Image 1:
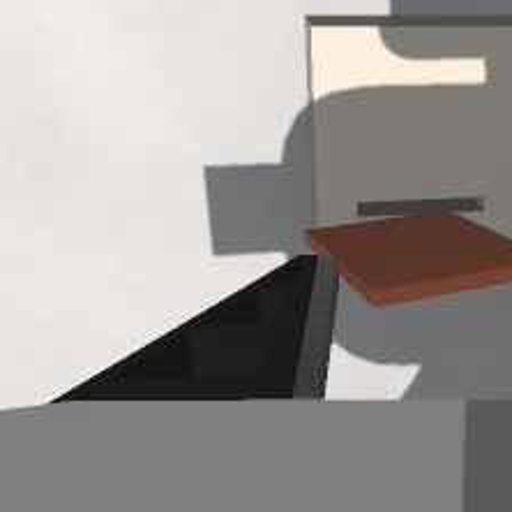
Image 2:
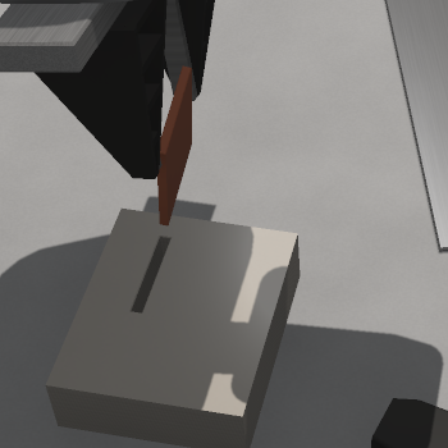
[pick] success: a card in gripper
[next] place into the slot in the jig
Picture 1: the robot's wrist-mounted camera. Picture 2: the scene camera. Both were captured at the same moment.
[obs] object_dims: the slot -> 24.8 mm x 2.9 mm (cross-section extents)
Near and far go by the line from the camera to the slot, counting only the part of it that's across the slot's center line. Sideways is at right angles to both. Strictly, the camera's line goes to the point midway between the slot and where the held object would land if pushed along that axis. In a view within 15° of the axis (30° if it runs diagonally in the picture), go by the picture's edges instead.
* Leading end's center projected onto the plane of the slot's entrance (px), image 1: (360, 182)
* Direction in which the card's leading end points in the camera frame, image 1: [-0.39, -0.25, 0.89]
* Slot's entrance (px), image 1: (422, 207)
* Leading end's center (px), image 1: (378, 225)
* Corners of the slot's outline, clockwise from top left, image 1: (357, 203), (485, 197), (484, 211), (357, 217)
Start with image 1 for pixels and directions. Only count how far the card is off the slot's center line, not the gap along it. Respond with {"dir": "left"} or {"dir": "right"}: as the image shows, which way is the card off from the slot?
{"dir": "left"}
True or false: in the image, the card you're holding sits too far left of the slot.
True
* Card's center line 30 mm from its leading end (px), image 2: (174, 114)
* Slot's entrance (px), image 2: (151, 273)
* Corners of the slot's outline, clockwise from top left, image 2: (159, 236), (170, 237), (141, 312), (130, 310)
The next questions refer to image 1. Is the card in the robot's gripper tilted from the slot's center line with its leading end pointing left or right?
Left
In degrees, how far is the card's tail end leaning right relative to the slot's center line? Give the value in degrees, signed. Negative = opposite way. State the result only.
14
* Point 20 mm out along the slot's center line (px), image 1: (446, 249)
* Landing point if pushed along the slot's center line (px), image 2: (185, 241)
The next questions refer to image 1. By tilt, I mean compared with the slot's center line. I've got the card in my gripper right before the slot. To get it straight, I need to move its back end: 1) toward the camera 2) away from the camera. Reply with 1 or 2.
2
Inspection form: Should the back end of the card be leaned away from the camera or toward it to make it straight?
The back end should be leaned 3° away from the camera.
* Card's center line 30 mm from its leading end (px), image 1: (461, 277)
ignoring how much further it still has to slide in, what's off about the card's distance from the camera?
it's too close
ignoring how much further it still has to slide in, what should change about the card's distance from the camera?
make it farther
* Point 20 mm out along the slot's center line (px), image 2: (141, 219)
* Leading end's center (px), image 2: (176, 183)
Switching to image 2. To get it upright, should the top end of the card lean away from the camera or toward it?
away
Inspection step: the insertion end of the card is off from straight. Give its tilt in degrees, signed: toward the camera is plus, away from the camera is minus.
-14°
